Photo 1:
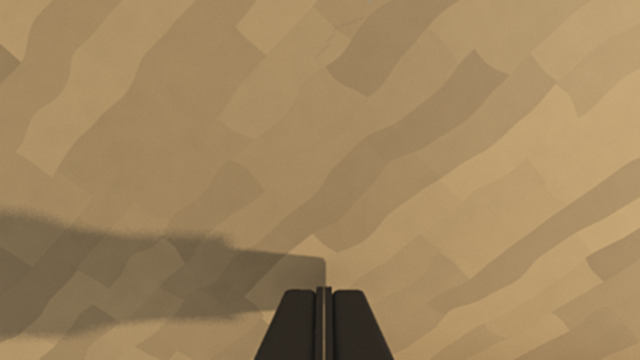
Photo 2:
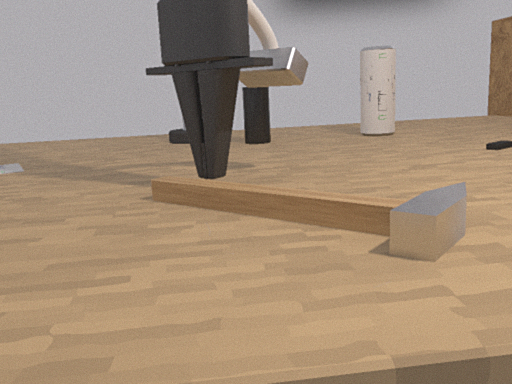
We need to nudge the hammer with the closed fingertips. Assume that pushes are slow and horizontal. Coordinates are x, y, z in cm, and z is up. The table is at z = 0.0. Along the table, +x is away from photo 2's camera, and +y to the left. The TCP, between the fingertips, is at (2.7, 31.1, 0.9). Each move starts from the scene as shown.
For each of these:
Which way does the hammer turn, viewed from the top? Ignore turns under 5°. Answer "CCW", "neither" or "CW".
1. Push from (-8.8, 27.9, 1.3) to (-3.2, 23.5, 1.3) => CW
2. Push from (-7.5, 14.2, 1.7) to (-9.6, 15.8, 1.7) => neither
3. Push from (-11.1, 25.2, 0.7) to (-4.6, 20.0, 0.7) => CW
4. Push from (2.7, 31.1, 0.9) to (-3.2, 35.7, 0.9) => CCW
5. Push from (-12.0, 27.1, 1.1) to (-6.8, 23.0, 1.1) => CW
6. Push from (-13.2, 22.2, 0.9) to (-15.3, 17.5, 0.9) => CCW
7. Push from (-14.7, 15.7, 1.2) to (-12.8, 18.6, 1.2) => neither
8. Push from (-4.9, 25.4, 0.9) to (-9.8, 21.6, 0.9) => CCW
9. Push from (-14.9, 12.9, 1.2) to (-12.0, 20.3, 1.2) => neither
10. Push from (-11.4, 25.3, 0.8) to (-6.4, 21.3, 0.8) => CW
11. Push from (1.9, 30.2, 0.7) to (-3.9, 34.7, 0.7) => CCW
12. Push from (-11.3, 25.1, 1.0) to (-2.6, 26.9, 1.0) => CW
